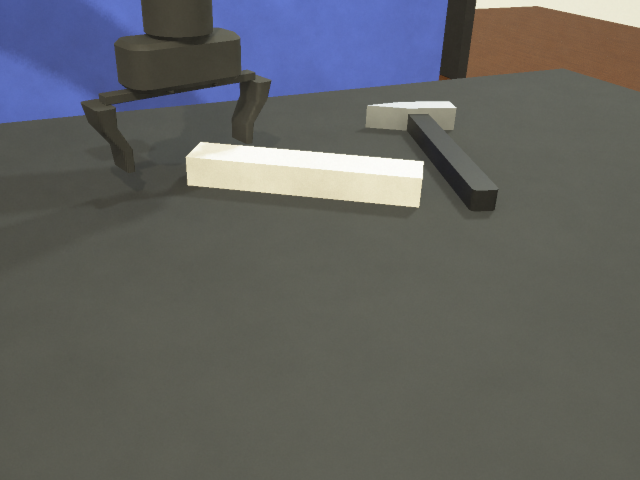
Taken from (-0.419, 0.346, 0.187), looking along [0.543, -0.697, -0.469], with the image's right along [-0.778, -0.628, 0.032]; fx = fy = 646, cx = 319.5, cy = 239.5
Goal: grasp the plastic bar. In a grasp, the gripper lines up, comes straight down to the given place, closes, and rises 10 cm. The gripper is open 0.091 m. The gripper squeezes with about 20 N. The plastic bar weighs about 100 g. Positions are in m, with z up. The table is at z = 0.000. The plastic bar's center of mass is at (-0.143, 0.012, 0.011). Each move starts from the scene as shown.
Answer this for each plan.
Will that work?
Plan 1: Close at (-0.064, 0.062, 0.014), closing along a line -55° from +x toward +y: No.
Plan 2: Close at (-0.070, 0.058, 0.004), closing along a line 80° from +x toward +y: No.
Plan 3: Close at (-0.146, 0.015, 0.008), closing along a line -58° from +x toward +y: Yes.
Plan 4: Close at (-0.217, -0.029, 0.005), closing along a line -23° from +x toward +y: No.
